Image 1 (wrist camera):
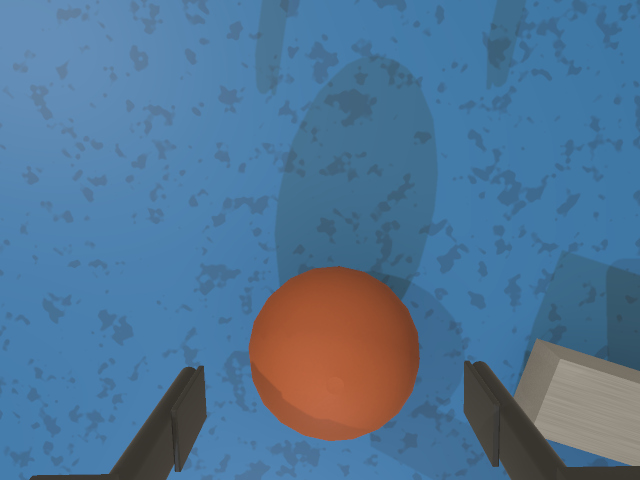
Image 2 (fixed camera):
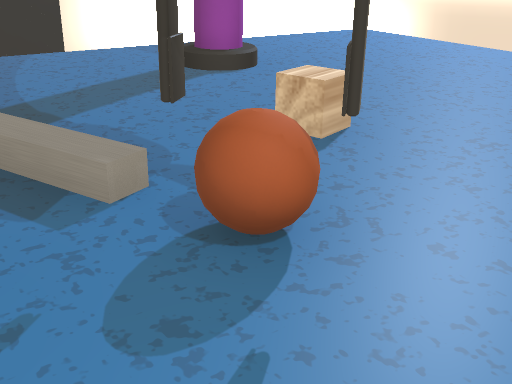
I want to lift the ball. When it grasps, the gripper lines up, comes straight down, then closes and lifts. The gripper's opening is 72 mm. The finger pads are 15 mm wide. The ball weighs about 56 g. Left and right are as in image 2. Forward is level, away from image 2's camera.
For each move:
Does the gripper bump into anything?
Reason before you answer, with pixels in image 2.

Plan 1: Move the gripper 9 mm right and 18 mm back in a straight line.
Path of the gripper's tip: (259, 105) to (282, 116)
Height above the table: 58 mm to 58 mm
Nothing is in the way.
Answer: No.
